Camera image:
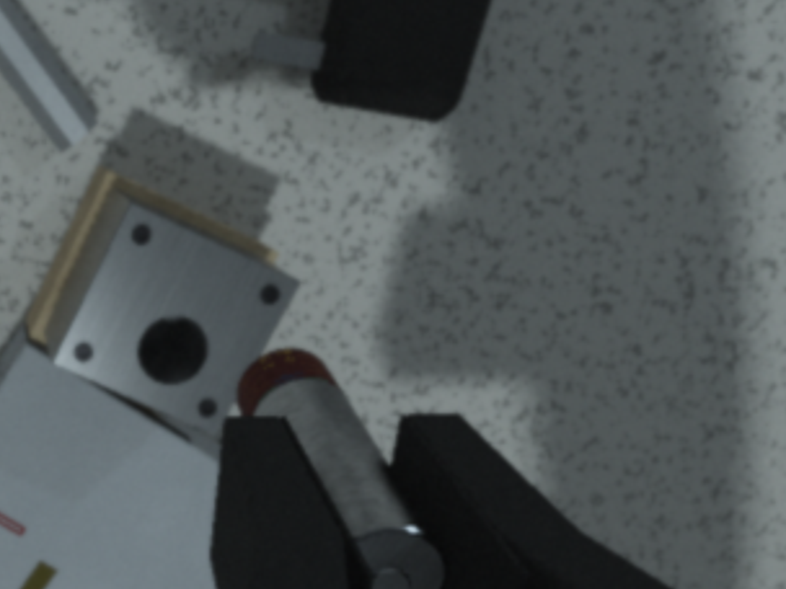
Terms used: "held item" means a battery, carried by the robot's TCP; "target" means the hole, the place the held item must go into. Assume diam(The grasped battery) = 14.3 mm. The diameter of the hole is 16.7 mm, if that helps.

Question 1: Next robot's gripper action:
Swing the battery's tail end 10° up in the image, pivoting on its tip. Shift the battery 15.9 mm down in the image. Then guide it straight in.
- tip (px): (283, 390)
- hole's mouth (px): (172, 350)
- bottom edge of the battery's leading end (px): (276, 431)
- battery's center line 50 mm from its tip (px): (384, 581)
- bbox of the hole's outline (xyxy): [137, 315, 208, 385]
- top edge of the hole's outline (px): (175, 315)
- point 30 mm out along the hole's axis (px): (196, 384)
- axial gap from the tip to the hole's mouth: 90.5 mm
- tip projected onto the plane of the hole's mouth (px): (180, 282)
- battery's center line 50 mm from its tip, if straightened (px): (402, 514)
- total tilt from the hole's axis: 10°
